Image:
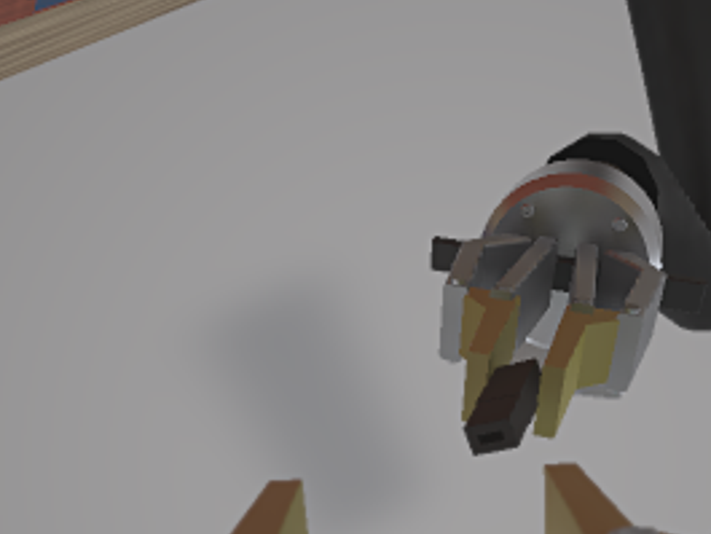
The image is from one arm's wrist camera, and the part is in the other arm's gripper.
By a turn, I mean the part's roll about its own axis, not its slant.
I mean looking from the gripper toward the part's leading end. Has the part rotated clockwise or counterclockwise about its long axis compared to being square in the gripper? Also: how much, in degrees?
Clockwise, 25.5°
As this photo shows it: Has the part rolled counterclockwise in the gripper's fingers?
Yes
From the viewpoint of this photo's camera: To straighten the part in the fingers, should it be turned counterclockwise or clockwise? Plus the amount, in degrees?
Clockwise, 25.5°
